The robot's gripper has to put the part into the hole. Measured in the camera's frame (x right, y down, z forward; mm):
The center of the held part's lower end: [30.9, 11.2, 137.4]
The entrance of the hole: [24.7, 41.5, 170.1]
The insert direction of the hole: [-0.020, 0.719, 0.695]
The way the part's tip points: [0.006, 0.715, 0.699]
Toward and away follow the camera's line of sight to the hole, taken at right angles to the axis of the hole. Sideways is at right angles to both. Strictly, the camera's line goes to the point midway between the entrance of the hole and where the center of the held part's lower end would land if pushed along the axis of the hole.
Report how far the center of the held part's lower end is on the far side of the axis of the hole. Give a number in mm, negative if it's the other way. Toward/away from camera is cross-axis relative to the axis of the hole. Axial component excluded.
-0.6
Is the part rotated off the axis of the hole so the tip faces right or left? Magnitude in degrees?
Right, 1.3 deg
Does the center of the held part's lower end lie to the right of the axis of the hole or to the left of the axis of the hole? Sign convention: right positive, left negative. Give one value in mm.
5.8
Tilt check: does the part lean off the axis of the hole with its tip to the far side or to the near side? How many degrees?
Far side, 0.8 deg
